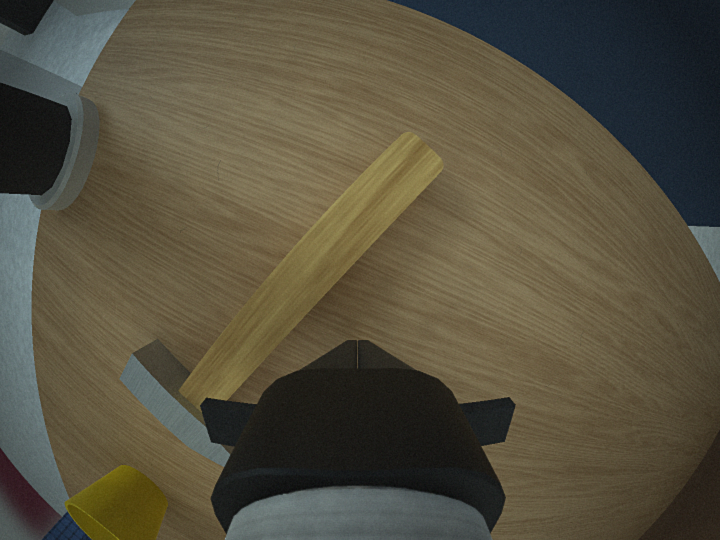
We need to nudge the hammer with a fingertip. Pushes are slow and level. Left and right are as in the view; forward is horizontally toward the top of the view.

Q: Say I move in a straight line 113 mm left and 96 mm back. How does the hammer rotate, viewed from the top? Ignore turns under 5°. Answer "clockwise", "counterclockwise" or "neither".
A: clockwise

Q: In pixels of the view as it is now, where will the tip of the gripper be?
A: (195, 467)

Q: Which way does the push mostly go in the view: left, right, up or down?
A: left

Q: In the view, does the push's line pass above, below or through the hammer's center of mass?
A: Below it
